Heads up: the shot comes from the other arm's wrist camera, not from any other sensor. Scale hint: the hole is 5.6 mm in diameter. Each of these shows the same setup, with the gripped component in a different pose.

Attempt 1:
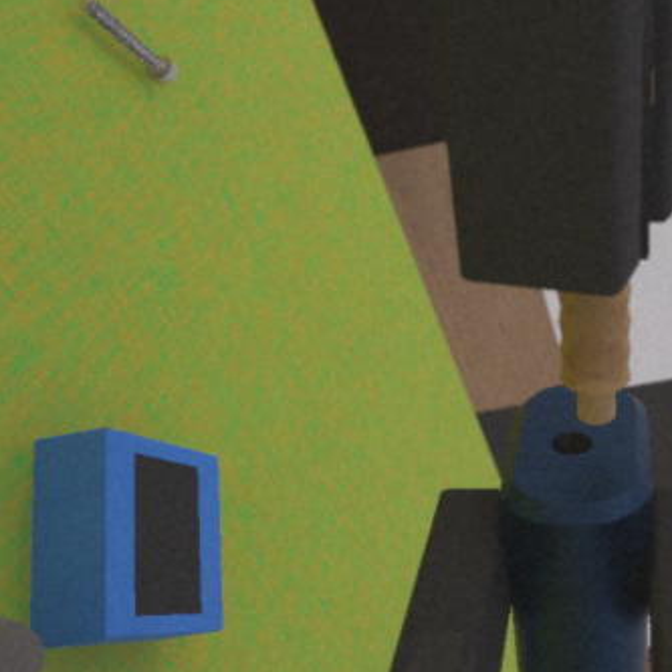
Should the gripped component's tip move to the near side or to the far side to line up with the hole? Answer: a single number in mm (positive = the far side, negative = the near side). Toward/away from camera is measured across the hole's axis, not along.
1
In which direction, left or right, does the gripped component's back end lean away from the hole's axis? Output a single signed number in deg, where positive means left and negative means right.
0
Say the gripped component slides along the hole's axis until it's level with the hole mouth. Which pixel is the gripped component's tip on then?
(597, 447)
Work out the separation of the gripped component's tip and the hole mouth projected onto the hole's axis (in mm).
5 mm

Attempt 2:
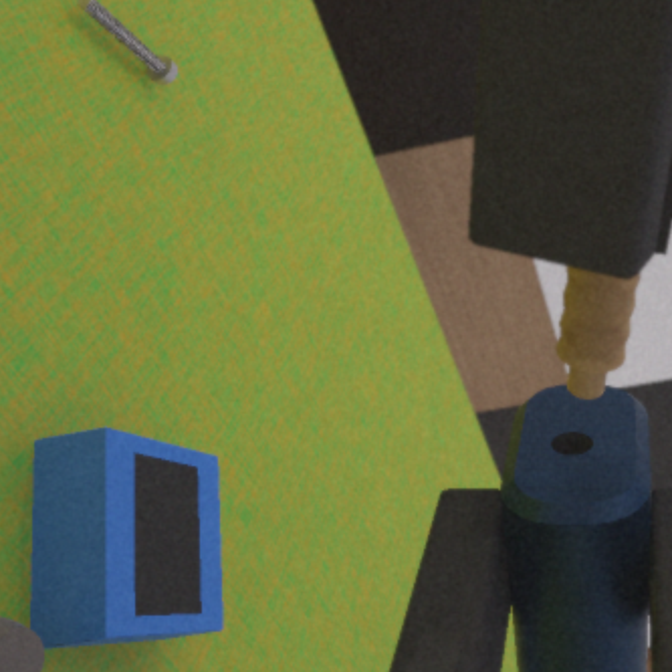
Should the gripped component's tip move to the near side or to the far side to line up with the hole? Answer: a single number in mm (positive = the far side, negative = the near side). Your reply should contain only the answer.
-2
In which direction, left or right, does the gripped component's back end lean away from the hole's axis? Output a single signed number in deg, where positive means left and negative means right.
-8
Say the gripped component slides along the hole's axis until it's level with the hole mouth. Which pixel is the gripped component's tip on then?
(586, 435)
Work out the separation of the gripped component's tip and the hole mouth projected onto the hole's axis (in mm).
7 mm

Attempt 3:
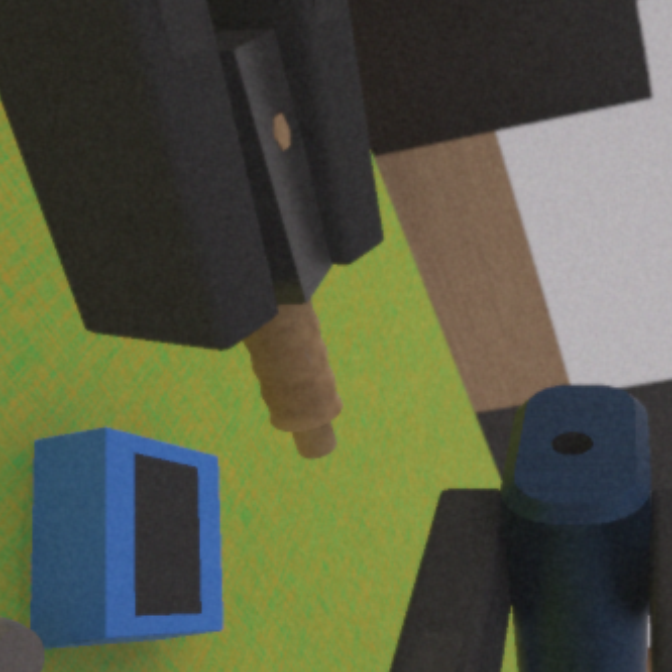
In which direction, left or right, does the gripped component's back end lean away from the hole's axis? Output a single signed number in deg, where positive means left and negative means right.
3
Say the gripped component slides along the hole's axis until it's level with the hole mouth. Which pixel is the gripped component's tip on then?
(319, 454)
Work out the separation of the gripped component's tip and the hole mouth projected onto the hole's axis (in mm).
1 mm

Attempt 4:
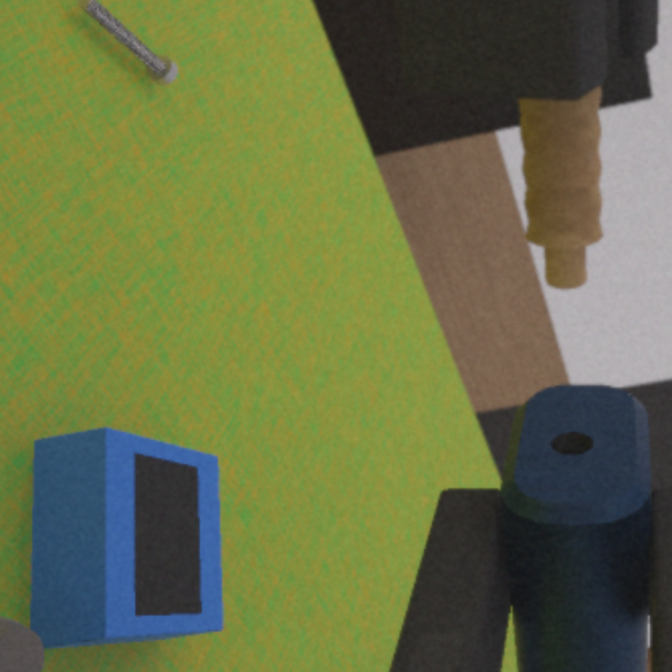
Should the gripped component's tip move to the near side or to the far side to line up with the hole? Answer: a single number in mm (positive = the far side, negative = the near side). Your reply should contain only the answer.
0
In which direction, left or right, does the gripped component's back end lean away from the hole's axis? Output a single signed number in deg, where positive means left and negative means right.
0
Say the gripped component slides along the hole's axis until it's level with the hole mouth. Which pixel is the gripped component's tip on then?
(572, 443)
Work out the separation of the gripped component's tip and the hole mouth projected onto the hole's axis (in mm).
23 mm

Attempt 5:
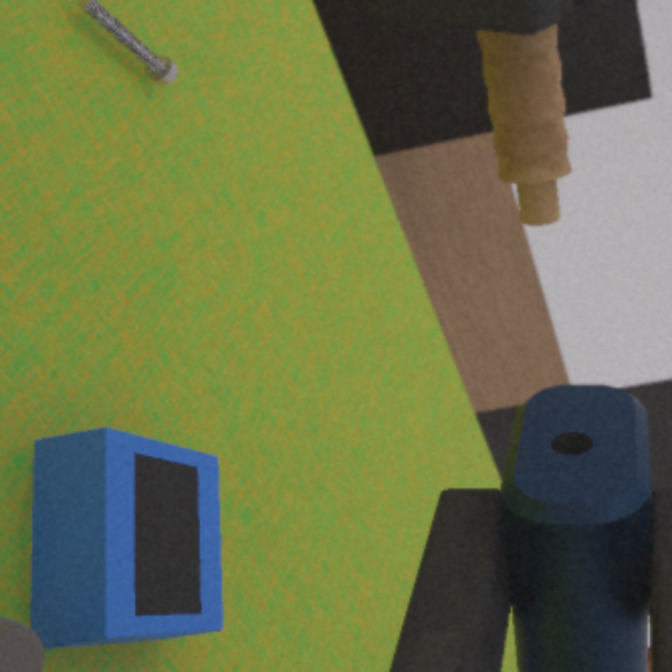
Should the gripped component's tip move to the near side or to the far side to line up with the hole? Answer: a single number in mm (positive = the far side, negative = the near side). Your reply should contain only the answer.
-8
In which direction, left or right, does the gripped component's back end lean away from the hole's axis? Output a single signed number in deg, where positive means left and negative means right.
4
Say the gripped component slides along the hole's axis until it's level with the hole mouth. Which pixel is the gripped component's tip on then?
(551, 413)
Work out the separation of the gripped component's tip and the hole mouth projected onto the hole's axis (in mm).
28 mm

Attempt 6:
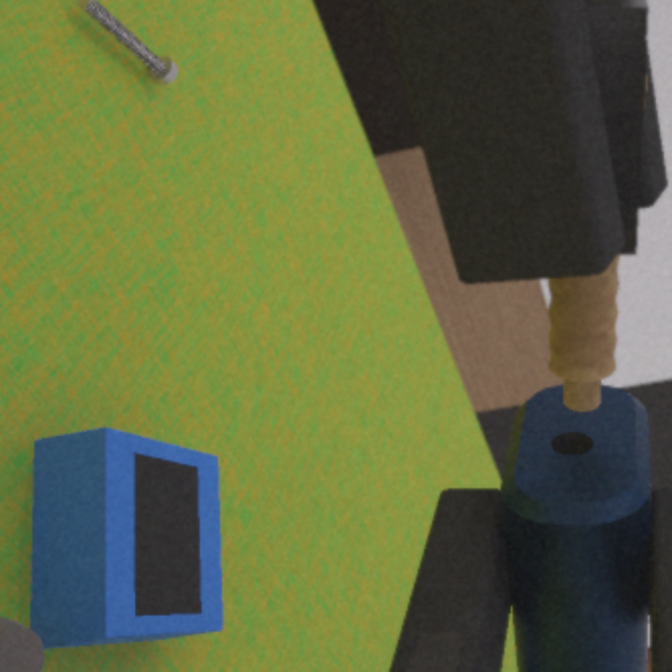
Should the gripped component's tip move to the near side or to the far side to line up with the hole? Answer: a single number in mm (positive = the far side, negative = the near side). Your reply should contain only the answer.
-4
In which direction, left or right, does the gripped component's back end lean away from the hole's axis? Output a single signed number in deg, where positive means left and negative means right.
-2
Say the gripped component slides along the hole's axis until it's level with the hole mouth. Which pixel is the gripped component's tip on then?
(582, 426)
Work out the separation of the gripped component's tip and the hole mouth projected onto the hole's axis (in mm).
4 mm

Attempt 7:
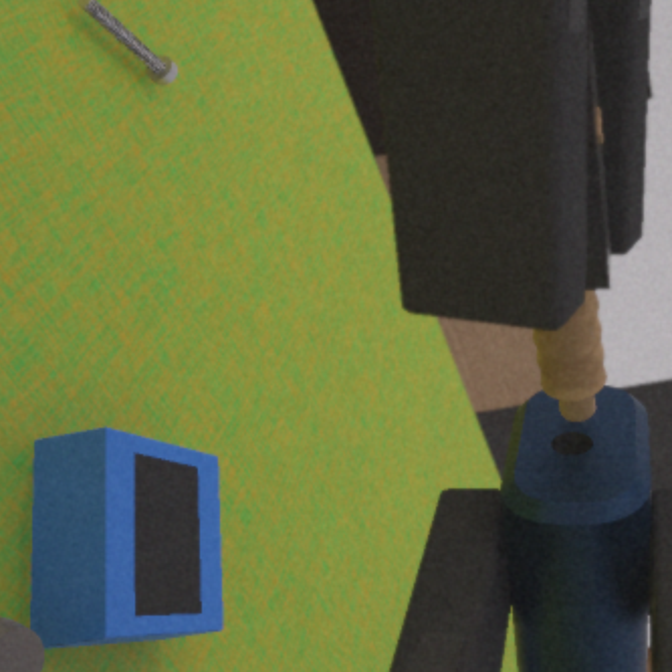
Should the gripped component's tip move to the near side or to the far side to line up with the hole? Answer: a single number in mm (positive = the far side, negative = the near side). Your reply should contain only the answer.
-5
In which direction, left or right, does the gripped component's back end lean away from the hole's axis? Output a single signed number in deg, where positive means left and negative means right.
5
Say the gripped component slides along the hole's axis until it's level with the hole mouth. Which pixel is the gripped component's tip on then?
(578, 421)
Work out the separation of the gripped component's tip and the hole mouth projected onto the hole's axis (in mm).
2 mm

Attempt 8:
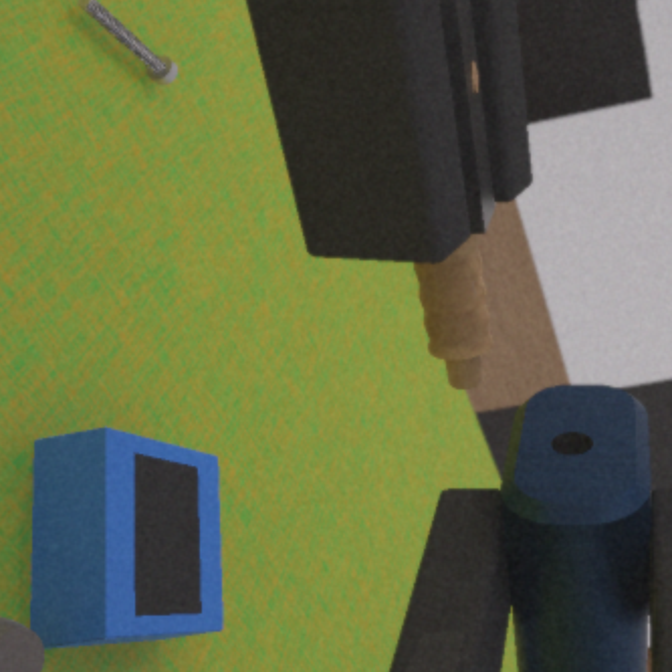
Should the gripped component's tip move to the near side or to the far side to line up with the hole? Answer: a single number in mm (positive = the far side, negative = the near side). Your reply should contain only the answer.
-12
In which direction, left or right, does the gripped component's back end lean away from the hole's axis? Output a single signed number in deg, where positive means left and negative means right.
2
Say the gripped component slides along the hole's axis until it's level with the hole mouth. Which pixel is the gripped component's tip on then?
(468, 403)
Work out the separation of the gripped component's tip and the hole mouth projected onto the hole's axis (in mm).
4 mm
